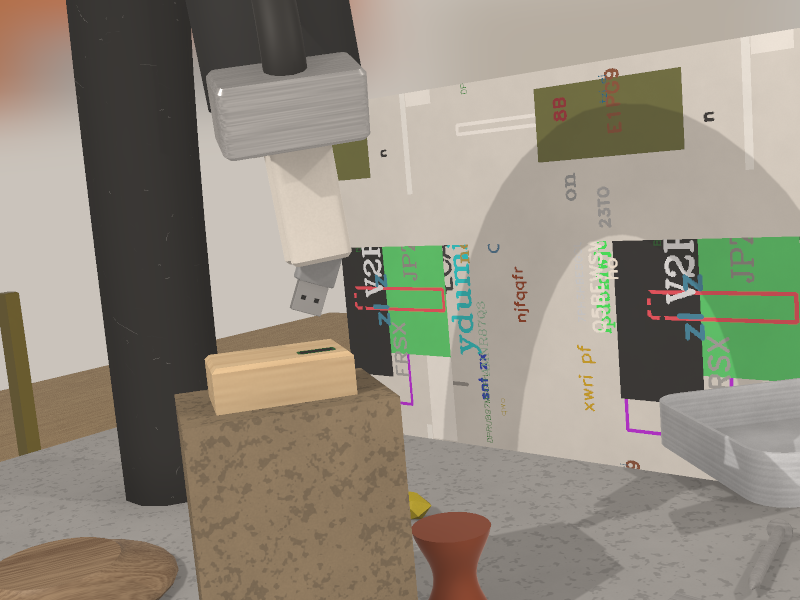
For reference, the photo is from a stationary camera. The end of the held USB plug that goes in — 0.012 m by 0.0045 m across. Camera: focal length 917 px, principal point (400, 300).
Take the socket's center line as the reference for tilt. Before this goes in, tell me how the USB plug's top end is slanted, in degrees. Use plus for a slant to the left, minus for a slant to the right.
-22°
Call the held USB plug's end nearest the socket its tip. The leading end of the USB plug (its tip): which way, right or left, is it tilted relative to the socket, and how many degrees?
Left, 22°
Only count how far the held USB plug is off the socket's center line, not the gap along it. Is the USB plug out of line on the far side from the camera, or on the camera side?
On the far side from the camera, 11 mm.
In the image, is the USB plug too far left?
Yes
